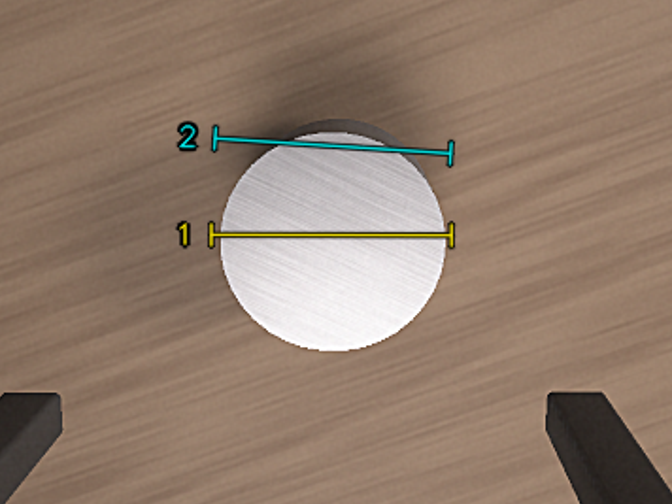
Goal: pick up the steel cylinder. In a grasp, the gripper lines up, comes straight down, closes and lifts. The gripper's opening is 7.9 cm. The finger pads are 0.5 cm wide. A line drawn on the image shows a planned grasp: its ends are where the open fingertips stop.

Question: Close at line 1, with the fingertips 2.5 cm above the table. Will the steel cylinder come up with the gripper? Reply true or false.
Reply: true
